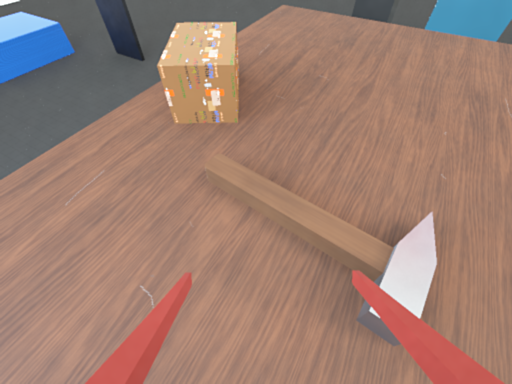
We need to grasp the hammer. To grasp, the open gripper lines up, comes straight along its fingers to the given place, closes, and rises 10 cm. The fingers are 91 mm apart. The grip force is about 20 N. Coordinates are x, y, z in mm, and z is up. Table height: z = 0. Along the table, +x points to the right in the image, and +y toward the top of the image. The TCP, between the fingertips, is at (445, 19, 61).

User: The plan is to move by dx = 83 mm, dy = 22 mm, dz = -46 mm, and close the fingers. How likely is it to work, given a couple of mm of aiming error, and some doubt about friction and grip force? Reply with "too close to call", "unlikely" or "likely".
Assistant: too close to call

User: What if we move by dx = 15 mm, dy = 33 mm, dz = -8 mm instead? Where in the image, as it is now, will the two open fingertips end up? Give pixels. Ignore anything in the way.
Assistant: (224, 234) and (359, 232)

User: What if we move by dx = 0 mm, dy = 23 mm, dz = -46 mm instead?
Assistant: (208, 270) and (327, 268)

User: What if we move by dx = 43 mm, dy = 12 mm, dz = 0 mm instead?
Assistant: (267, 258) and (420, 256)

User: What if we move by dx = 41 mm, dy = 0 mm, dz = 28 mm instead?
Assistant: (266, 257) and (455, 255)
